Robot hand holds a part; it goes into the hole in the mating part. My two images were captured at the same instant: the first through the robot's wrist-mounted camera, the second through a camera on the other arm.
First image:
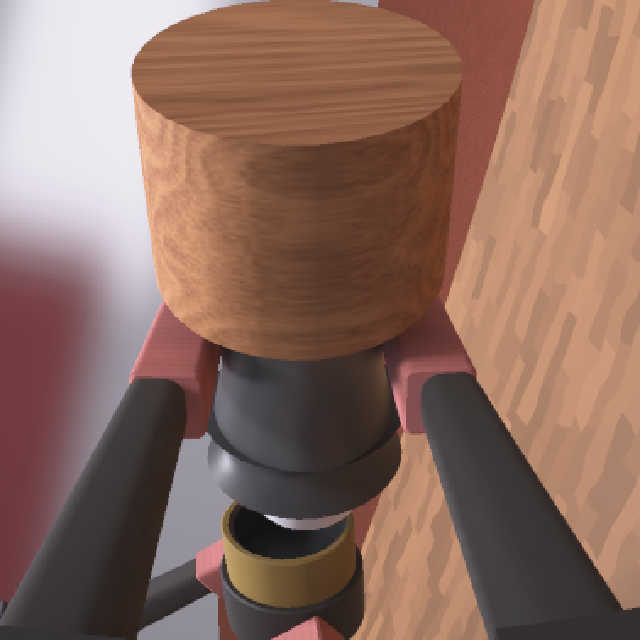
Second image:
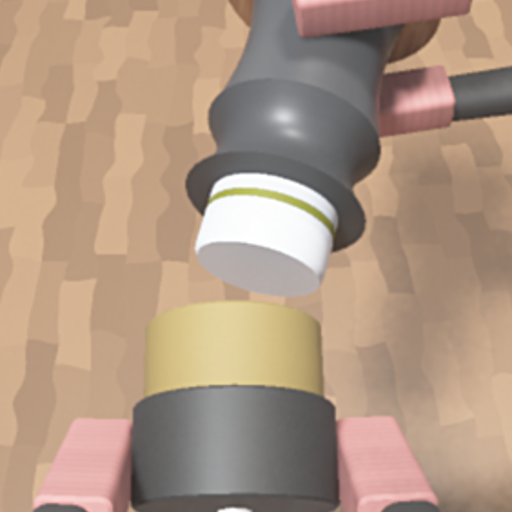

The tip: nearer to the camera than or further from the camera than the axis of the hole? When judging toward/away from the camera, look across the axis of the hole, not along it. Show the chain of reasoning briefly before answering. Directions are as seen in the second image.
The second image: tip at (257,270), hole at (233,329)
The first image: tip at (305,487), hole at (287,520)
Let g be the gap along the axis, d the offset away from the second image's camera, and s the offset to the right in the second image
s ≈ 3.8 mm
In the second image it looks 9.4 mm out along the axis: 0.95 g - 0.32 d = 9.4
In the first image it looks 4.0 mm across the axis (right is positive): 1.0 d + 0.03 s = 4.0
Solving: g = 11.2 mm, d = 3.9 mm
Final answer: Further
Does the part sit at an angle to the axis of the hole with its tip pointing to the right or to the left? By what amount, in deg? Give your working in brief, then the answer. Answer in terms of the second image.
Tip at (257,270)
30 mm back along its center line: (300,113)
If it were straight, that would be at (254,108)
The difference has a component of 45.3 px to the right
At about 5.8 px/mm, that's 45.3 / 5.8 = 7.8 mm
Its tail end leans asin(7.8 / 30) = 15° that way, so its tip points to the left
Final answer: Left, 15°
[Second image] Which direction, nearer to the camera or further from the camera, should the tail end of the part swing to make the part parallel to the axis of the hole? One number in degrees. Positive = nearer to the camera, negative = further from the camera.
1
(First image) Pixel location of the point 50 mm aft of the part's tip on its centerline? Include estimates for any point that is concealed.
(300,290)
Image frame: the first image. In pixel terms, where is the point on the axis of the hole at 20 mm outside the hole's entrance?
(279,441)
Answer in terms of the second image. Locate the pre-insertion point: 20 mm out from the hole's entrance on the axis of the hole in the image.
(232,209)
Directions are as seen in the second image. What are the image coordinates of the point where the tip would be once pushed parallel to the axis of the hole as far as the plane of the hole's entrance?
(259,337)
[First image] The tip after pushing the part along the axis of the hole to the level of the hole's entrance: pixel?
(309,530)
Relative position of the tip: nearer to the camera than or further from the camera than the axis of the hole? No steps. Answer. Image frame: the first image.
Nearer
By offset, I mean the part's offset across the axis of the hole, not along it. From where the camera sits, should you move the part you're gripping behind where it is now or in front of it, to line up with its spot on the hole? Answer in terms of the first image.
Behind
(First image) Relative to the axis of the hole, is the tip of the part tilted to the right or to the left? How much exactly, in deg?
Left, 1°
